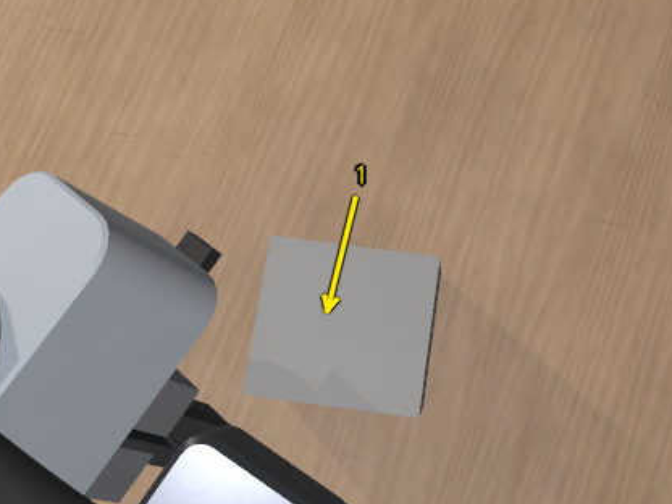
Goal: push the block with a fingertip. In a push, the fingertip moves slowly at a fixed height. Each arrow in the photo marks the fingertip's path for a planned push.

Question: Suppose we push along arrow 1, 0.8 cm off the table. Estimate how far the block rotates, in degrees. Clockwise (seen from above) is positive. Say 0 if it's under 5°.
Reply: -39

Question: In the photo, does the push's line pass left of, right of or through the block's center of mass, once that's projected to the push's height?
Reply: Left of it

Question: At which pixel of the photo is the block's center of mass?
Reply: (352, 327)

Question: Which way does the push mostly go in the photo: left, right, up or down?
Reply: down

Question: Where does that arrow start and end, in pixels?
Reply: From (355, 197) to (327, 310)
